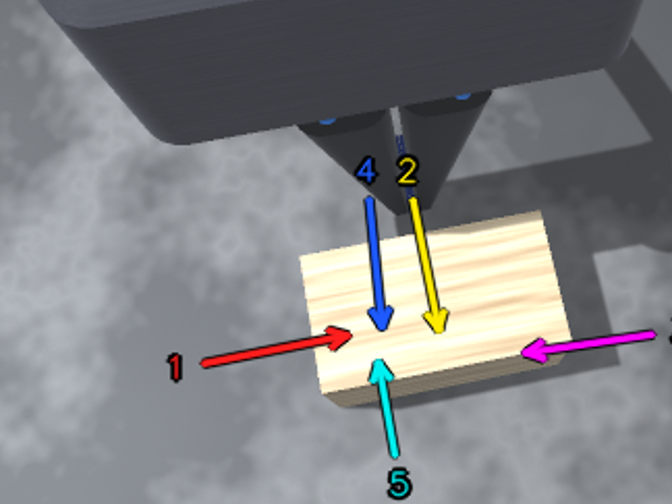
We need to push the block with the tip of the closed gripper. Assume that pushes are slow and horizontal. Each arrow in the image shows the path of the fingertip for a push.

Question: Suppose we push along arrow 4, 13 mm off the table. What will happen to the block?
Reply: It slides, and turns counterclockwise by about 30° (seen from above).

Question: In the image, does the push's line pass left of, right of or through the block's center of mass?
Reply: Left of it

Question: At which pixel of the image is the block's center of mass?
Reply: (436, 313)

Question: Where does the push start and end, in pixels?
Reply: From (369, 199) to (382, 326)
